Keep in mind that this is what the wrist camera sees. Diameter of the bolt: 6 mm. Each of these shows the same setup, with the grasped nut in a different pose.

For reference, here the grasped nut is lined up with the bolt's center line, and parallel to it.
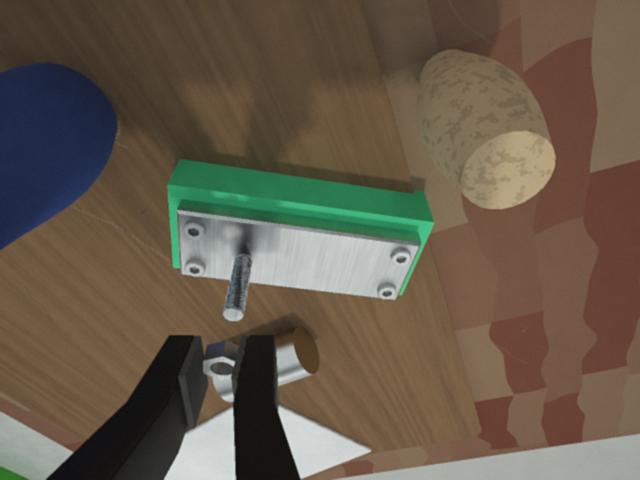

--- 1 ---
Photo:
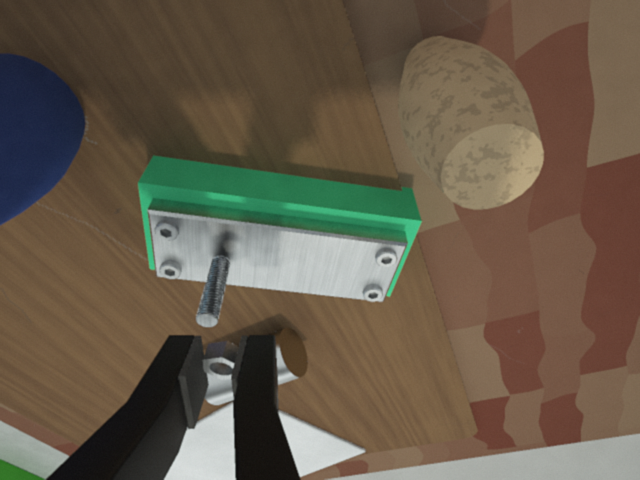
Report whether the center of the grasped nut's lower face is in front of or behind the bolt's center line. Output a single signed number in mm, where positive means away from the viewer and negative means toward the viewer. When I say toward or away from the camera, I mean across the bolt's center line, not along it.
+1.9
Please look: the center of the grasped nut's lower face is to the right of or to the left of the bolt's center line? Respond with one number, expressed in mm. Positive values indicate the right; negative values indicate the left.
+6.9
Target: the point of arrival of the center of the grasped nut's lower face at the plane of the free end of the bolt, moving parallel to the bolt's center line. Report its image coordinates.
(231, 329)
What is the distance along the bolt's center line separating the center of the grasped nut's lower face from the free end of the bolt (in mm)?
7.2 mm

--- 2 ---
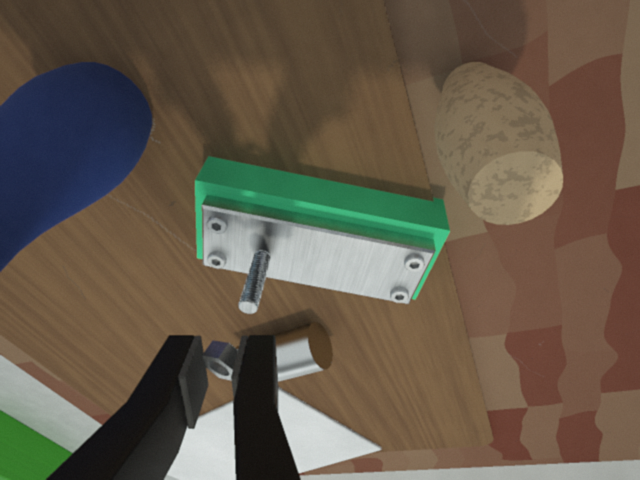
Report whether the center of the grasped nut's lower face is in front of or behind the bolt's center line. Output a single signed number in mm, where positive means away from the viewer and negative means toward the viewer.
-3.6
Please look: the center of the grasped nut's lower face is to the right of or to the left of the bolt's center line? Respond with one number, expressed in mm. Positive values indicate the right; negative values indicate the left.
-1.5
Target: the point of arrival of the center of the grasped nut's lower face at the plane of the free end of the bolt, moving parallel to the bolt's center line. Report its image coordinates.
(245, 299)
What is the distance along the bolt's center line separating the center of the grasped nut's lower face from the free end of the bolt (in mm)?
18.2 mm

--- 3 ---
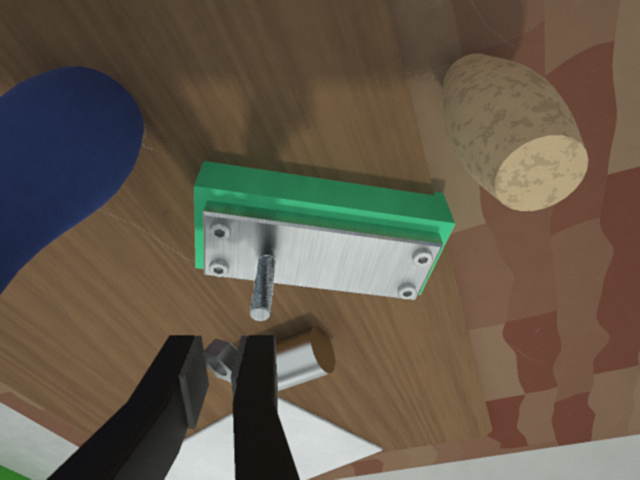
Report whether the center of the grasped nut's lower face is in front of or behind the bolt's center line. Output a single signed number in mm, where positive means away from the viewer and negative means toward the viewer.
-0.1
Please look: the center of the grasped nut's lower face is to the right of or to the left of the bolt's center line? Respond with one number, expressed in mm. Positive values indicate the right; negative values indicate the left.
-6.3
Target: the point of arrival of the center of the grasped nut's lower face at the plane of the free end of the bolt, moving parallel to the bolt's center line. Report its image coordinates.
(238, 311)
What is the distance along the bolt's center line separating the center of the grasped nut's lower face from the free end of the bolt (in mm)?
13.9 mm

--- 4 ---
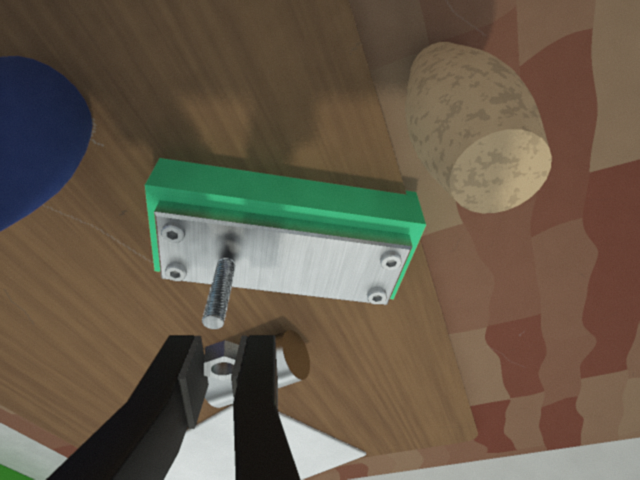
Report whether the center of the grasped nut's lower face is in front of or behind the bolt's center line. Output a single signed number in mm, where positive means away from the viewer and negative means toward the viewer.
+1.9
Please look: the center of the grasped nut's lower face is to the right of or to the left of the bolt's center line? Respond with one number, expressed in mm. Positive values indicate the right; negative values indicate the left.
+4.6
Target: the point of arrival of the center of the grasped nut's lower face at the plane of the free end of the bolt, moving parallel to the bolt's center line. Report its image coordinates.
(228, 329)
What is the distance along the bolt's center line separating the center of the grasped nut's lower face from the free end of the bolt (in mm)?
7.1 mm

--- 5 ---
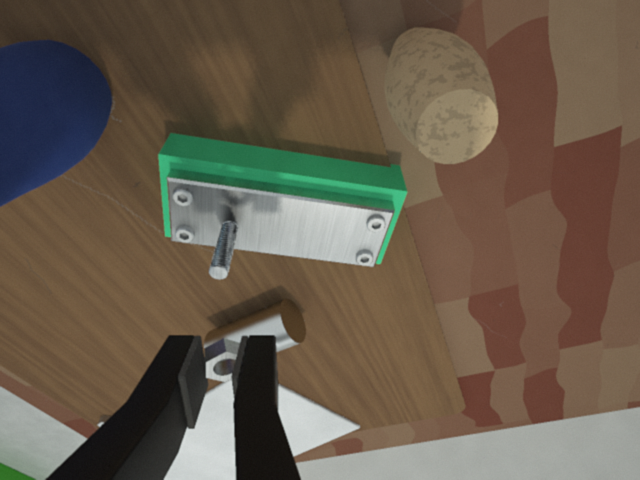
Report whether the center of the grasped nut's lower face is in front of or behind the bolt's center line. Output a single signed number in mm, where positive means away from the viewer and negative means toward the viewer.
+0.4
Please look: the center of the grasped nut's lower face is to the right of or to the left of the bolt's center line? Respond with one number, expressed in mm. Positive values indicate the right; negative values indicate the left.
+6.3
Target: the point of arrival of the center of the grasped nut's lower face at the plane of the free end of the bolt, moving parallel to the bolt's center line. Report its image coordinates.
(238, 278)
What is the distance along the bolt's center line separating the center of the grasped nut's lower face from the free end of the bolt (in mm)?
27.3 mm

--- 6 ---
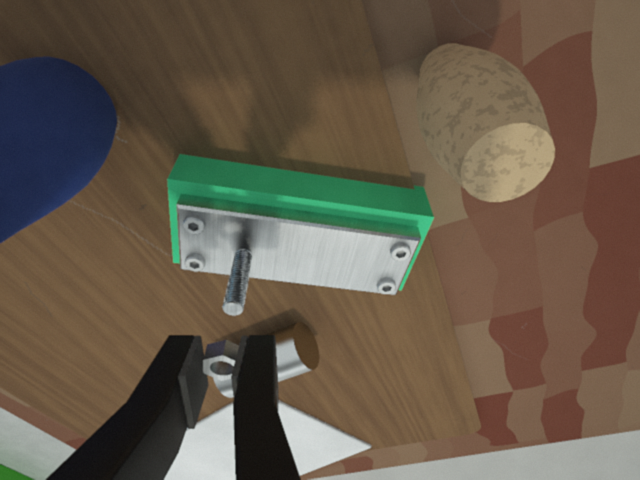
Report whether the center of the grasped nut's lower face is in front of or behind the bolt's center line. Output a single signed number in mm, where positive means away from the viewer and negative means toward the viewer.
+1.1
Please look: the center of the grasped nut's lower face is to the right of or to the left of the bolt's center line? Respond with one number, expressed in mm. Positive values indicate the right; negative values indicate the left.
+0.4
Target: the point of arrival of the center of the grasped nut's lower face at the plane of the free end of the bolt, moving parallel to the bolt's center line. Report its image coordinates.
(233, 311)
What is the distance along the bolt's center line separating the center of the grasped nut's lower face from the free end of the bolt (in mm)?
13.5 mm

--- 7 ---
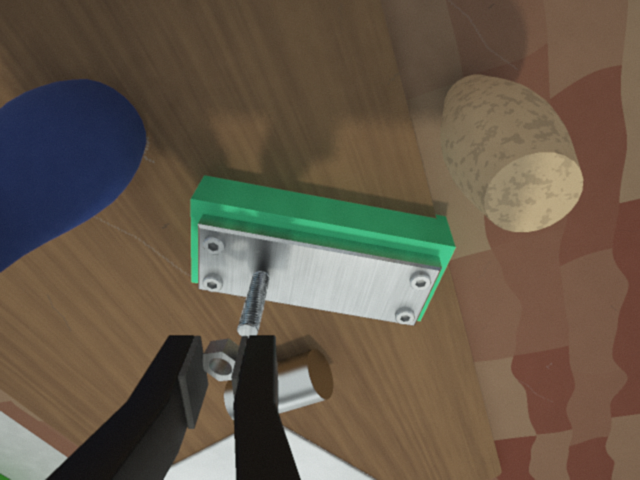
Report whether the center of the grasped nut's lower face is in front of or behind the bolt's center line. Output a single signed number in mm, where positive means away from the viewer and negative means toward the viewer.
-0.6
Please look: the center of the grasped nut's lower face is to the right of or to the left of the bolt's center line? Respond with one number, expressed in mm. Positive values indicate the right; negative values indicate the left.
-3.6
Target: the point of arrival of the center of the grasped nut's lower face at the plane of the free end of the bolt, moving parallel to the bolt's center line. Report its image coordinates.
(235, 327)
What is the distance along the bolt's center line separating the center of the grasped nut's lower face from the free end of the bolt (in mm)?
8.7 mm
